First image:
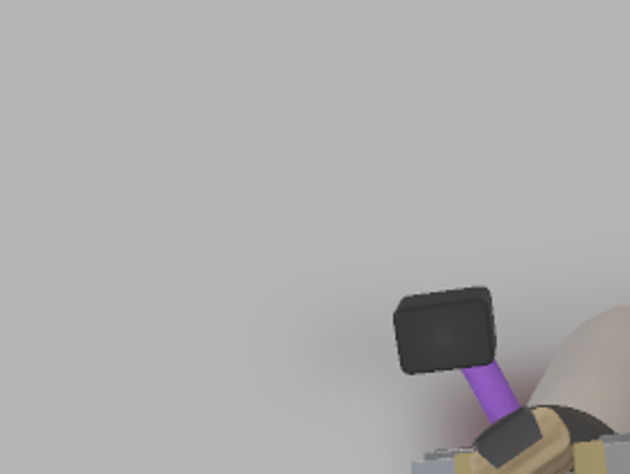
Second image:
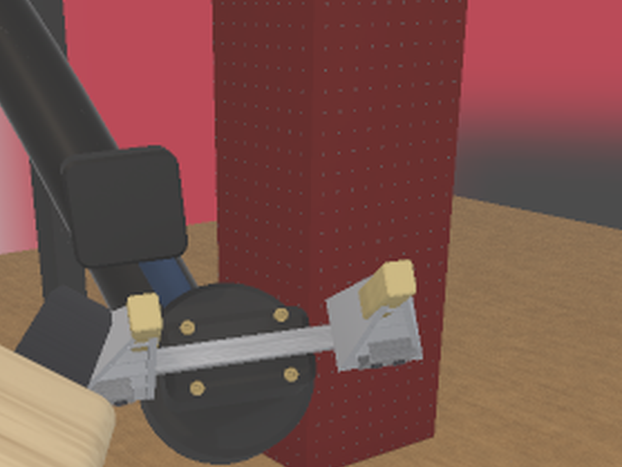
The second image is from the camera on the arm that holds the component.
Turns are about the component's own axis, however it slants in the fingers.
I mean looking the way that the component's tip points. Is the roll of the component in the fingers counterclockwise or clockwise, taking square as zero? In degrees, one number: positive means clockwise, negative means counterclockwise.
29.8
